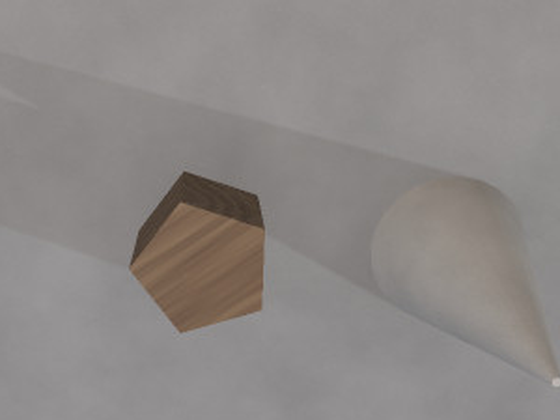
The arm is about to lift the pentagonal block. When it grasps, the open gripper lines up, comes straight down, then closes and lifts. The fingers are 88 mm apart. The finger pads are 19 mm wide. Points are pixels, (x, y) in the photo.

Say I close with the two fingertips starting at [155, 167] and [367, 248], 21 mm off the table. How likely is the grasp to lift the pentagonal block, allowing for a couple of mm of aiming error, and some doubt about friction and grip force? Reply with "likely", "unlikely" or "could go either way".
could go either way
